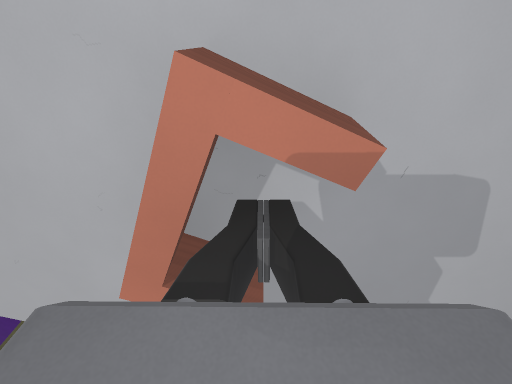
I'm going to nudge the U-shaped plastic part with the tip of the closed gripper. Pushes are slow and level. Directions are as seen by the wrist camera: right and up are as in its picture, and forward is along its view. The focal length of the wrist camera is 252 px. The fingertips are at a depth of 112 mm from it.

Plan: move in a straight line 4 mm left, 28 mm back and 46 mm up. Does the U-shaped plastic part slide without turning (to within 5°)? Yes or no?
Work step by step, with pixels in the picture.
The push goes from (263, 220) to (254, 92).
In the picture, it goes mostly up.
The center of mass is at (210, 204).
The push's line passes right of the center of mass.
Pushing up, right of the center of mass, turns it counterclockwise.
Answer: No

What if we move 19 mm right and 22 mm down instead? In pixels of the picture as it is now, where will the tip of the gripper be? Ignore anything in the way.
(305, 269)
